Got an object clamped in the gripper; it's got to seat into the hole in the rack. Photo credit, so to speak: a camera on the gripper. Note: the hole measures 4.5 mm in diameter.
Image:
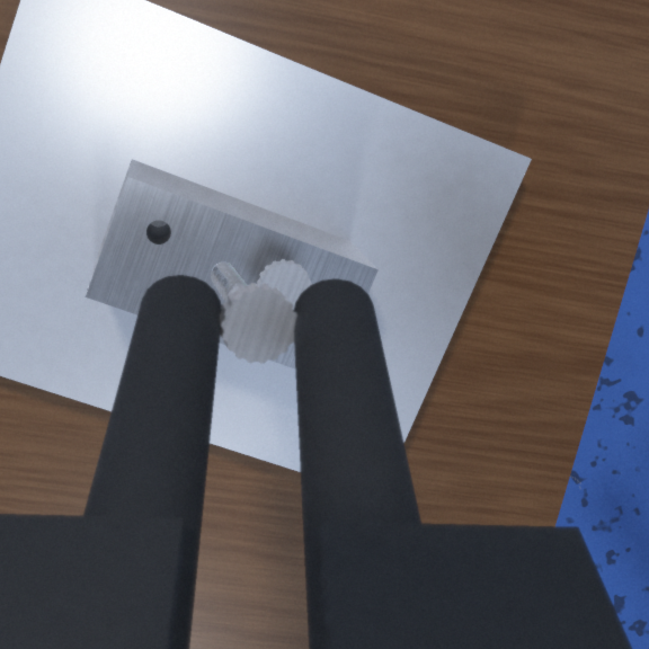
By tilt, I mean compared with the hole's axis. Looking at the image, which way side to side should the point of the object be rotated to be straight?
Right
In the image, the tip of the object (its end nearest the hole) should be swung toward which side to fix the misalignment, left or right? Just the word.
right
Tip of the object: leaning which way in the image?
Left
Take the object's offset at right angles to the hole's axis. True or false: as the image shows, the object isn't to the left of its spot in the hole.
True
